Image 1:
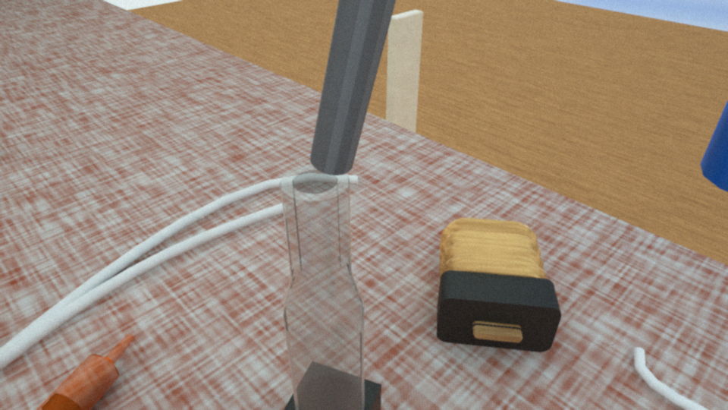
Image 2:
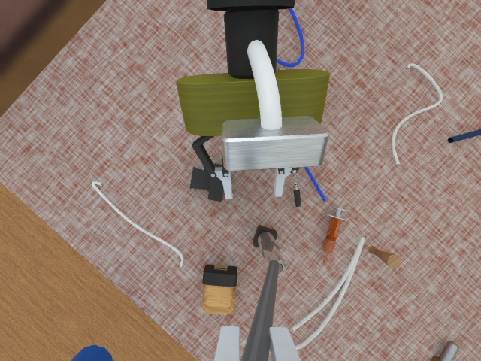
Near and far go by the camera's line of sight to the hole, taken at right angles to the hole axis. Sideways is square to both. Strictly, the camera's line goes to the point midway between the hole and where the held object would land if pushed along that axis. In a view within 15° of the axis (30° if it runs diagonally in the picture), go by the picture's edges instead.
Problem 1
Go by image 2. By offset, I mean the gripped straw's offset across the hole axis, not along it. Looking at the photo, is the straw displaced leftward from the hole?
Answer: Yes
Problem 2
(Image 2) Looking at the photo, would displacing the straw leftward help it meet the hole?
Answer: No
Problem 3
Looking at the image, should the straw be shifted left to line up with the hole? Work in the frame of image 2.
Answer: No
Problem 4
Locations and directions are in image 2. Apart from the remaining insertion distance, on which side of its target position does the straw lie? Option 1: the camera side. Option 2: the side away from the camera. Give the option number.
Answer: 1
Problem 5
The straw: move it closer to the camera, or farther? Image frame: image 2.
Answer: Farther
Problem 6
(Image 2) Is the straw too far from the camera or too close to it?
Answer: Too close to the camera, by 10 mm.
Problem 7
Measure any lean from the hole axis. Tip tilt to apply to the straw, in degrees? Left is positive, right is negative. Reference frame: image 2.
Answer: +9°
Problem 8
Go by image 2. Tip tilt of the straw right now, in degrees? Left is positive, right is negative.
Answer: -9°
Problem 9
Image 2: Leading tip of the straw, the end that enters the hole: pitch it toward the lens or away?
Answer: Toward the lens
